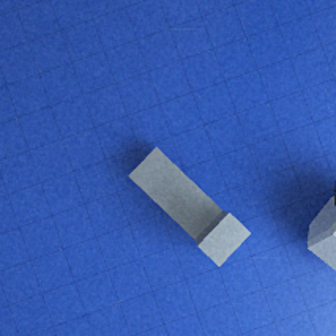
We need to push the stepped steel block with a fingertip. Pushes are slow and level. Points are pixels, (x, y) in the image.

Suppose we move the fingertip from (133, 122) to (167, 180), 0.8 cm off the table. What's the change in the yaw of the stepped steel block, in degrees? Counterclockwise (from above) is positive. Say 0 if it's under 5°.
0
